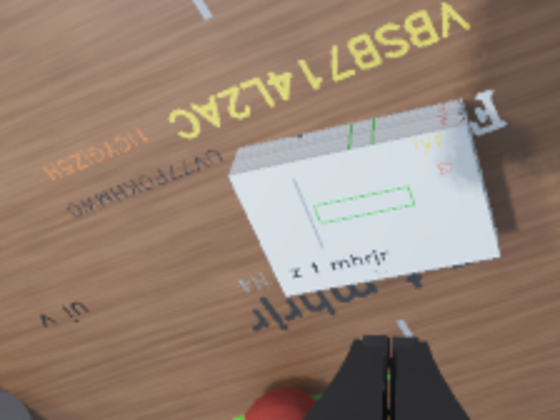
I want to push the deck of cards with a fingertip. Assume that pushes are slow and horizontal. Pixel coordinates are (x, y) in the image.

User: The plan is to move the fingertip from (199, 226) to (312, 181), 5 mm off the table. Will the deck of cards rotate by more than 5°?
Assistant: Yes.
